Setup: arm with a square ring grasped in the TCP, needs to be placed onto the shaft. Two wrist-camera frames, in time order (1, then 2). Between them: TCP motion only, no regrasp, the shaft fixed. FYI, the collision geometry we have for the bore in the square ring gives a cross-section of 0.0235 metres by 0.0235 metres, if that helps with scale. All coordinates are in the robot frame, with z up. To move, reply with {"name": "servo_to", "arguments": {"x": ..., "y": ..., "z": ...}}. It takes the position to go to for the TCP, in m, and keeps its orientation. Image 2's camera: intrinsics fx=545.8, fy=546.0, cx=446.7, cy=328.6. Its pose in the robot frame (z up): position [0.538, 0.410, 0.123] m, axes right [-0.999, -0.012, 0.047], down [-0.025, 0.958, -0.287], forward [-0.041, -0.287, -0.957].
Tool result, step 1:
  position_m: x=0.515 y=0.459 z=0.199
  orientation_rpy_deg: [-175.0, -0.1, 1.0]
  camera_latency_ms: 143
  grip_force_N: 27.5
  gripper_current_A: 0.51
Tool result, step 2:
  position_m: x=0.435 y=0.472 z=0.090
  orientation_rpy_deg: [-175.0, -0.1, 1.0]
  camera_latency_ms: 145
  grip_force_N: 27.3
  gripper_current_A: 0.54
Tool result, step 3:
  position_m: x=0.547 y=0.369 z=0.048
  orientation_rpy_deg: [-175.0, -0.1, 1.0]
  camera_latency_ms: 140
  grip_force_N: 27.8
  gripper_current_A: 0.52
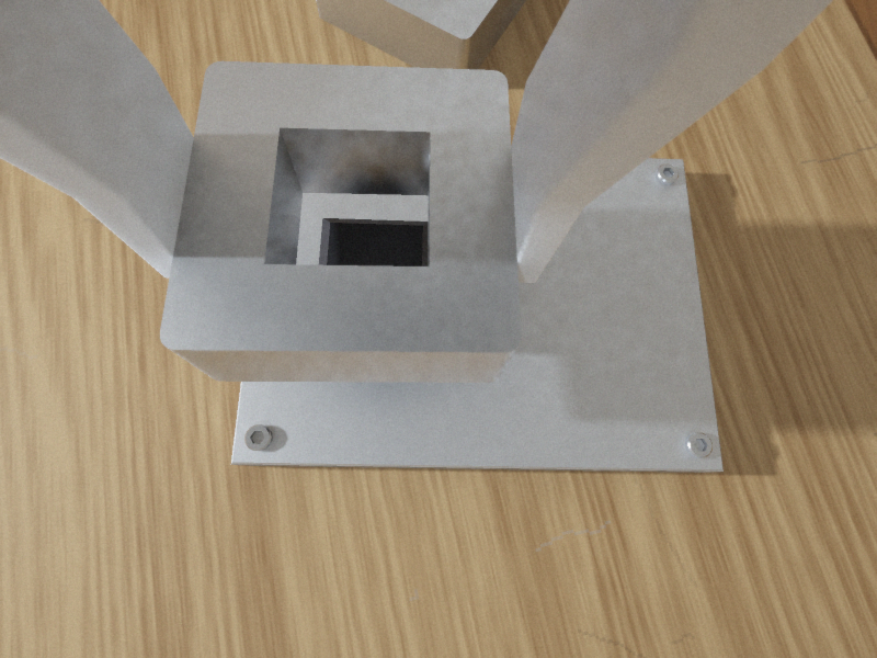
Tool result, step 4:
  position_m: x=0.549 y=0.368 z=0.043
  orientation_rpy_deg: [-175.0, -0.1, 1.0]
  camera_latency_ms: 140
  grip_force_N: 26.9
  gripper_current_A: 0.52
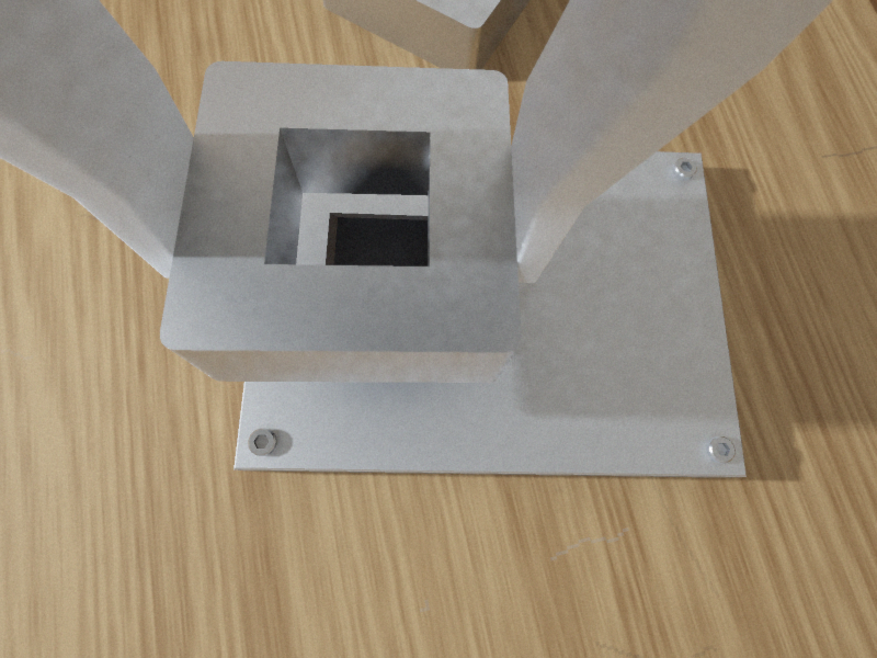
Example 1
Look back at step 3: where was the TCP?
x=0.547 y=0.369 z=0.048

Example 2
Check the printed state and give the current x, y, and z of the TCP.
x=0.549 y=0.368 z=0.043

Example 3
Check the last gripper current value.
0.52 A
